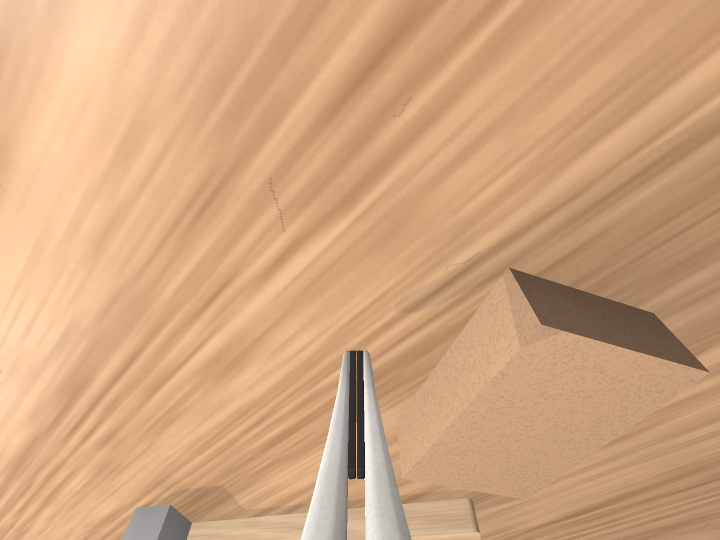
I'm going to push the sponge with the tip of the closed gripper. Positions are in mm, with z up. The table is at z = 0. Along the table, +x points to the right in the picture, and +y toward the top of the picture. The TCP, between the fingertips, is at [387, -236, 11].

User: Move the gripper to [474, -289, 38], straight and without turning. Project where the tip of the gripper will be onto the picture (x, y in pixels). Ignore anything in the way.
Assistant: [570, 492]

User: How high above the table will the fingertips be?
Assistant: 38 mm

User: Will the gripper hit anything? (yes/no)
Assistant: yes
